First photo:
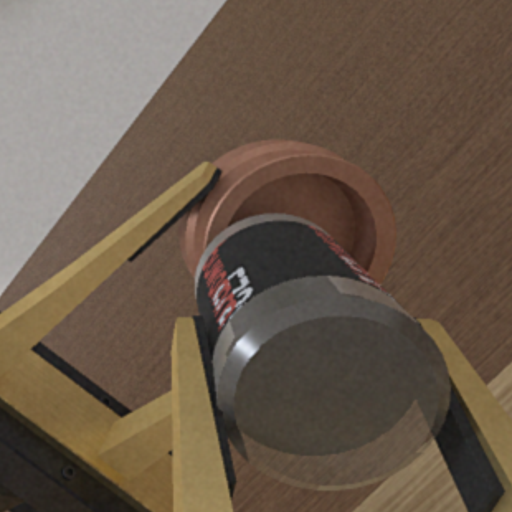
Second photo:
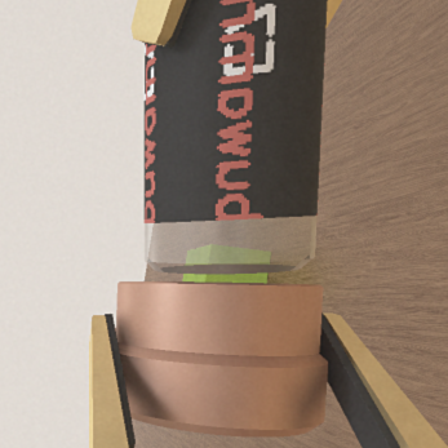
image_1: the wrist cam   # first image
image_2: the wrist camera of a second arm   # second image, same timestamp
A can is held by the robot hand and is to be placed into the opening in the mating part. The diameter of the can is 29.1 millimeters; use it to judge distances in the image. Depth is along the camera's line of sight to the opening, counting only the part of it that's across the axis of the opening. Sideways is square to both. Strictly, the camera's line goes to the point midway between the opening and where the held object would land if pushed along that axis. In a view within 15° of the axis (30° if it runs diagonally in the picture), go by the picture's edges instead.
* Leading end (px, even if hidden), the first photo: (266, 280)
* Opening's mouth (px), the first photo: (298, 246)
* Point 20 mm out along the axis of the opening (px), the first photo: (331, 267)
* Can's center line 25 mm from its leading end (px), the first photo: (287, 318)
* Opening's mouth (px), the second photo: (213, 283)
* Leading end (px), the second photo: (224, 268)
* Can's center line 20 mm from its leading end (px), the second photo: (226, 161)
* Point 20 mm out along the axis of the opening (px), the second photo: (218, 185)
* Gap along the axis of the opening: 3 mm
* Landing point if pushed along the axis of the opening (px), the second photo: (223, 282)
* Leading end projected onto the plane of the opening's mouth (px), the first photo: (263, 277)

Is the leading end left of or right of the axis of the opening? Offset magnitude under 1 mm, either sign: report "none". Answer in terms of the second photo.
Right

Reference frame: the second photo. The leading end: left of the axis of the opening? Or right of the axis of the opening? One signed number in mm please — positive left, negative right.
-2

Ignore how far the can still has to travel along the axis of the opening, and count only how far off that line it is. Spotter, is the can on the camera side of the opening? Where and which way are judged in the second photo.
Yes

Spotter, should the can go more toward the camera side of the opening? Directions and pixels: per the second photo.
No

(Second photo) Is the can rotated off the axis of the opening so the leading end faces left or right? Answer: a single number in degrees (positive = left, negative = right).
-1

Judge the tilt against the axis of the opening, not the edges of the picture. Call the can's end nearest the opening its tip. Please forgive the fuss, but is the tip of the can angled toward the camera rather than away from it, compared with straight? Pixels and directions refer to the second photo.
No
